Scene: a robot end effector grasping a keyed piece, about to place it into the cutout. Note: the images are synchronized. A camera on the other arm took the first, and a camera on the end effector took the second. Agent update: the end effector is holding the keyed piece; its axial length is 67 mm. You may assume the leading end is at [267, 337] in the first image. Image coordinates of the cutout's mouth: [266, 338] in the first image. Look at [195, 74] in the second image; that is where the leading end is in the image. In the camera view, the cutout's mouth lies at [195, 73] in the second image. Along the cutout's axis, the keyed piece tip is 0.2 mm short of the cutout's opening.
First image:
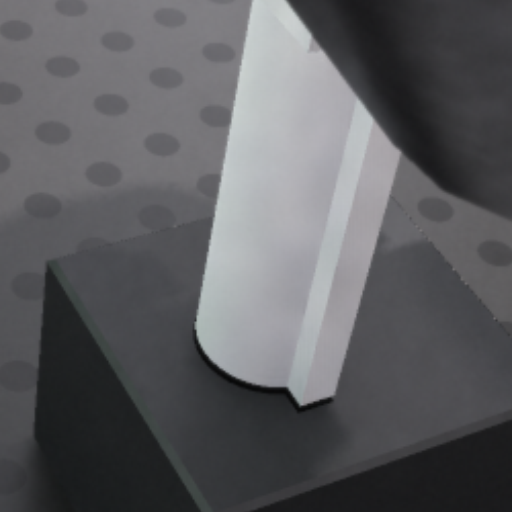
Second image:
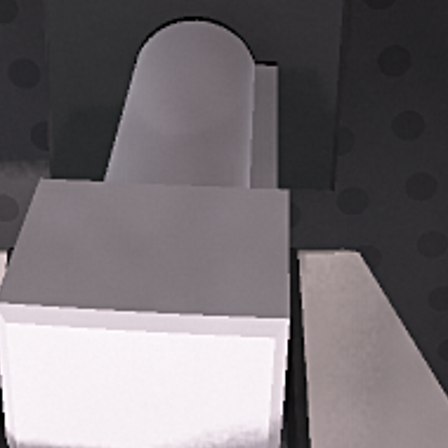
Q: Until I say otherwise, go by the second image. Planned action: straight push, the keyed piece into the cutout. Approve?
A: Yes. It's lined up and straight, so guide it straight in.
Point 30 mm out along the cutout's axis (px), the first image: [315, 113]
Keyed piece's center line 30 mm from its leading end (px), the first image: [317, 114]
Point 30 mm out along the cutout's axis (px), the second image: [174, 191]
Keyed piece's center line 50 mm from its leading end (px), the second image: [160, 304]
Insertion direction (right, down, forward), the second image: [0.10, -0.38, 0.92]
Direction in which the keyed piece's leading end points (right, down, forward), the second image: [0.10, -0.38, 0.92]
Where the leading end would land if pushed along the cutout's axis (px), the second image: [196, 74]
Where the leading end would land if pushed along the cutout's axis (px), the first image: [267, 338]
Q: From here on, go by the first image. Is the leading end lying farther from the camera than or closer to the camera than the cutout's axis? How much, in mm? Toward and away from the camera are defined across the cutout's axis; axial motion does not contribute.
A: Closer, 0.1 mm
